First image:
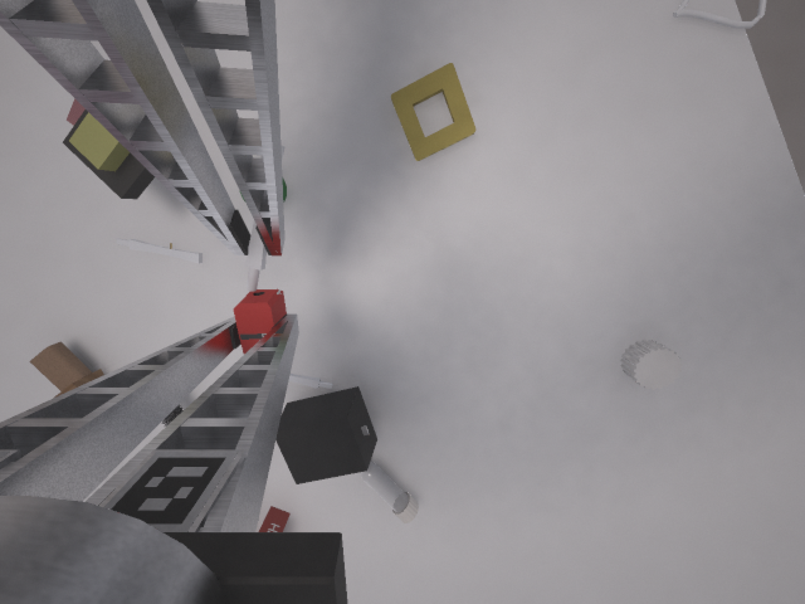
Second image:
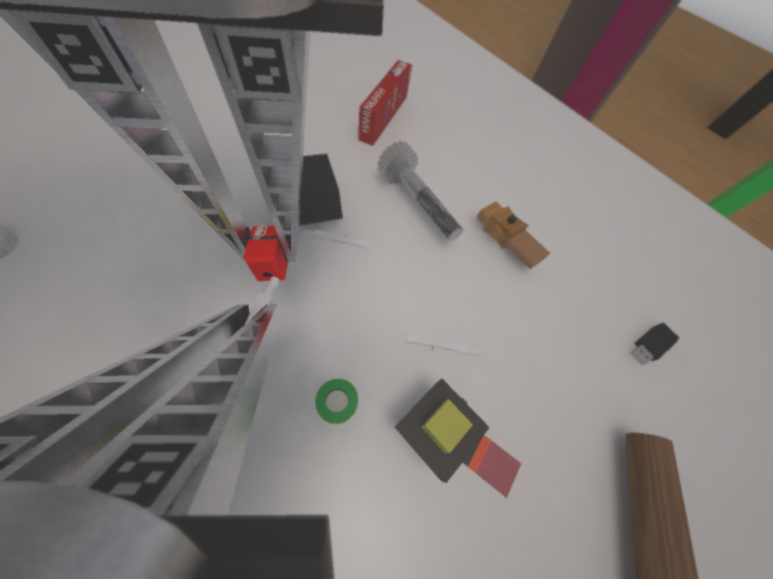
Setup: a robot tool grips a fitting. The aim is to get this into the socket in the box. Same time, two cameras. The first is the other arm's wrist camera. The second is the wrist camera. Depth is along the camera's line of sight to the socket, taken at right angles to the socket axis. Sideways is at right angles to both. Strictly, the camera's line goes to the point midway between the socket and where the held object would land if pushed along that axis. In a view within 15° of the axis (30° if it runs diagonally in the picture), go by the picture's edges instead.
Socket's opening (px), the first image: (258, 293)
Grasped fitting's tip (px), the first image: (251, 290)
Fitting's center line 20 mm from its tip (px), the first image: (258, 243)
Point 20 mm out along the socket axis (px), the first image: (249, 245)
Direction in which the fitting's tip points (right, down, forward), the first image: [-0.28, 0.92, 0.28]
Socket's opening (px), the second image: (267, 275)
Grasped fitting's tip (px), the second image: (275, 278)
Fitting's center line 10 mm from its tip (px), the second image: (267, 296)
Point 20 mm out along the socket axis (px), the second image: (259, 310)
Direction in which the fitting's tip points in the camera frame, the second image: [0.24, -0.84, 0.48]
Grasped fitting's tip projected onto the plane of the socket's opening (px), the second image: (276, 277)
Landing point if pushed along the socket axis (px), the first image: (251, 292)
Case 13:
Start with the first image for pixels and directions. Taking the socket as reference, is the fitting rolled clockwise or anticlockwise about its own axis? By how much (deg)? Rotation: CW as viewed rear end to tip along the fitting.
Hard to tell from this view: somewhere between 16° clockwise and 22° anticlockwise. I'd look again from closer, or from another side.
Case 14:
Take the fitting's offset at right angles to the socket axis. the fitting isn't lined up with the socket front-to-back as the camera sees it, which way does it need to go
forward, toward the camera
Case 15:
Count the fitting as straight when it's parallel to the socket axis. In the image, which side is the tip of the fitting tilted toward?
Left
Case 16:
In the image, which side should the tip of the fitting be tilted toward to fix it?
Right
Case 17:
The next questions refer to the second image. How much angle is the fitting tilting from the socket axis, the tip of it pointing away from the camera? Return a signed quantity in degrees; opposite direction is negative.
-12
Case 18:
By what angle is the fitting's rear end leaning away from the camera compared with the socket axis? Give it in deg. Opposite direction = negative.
12
